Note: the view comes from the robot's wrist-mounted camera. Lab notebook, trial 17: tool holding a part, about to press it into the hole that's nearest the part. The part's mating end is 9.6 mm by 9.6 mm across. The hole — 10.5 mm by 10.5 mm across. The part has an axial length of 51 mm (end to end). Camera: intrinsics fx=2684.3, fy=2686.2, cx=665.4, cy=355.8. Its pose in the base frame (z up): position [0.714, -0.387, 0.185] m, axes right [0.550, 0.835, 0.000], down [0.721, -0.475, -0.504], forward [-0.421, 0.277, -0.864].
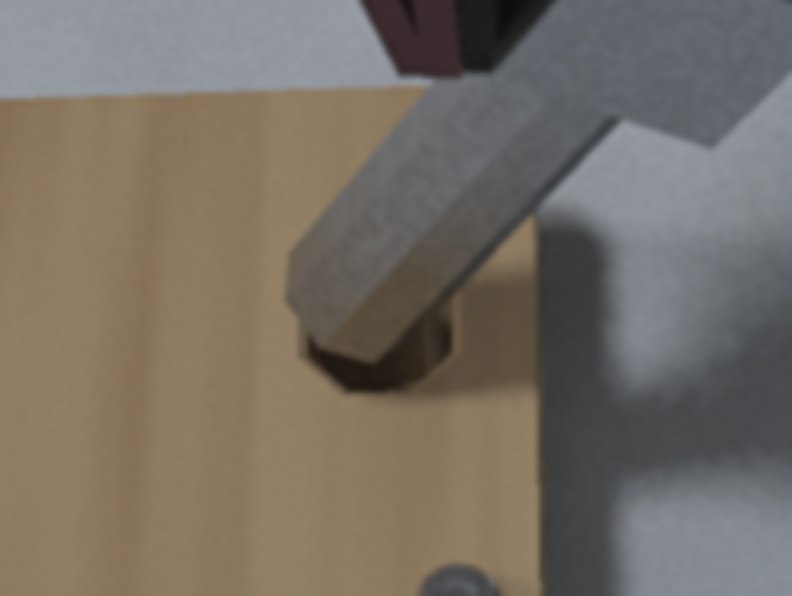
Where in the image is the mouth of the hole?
(379, 324)

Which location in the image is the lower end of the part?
(351, 295)

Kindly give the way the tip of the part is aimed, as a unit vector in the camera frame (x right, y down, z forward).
[-0.50, 0.45, 0.74]

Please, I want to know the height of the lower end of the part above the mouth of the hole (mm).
7.3

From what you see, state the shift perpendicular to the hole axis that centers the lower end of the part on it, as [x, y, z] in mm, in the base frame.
[-1.1, 2.2, 0.0]

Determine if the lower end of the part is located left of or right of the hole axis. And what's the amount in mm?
1.6 mm left

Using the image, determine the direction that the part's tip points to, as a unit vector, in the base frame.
[-0.27, -0.43, -0.86]

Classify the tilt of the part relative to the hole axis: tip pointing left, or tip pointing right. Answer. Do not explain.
Left

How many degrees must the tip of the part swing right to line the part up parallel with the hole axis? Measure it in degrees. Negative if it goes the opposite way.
+30

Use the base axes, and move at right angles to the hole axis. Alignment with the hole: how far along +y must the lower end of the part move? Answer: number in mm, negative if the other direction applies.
+2.2

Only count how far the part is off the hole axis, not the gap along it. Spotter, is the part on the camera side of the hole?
Yes

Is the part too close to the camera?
Yes.

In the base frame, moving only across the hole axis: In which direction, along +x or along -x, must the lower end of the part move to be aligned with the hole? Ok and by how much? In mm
1.1 mm -x
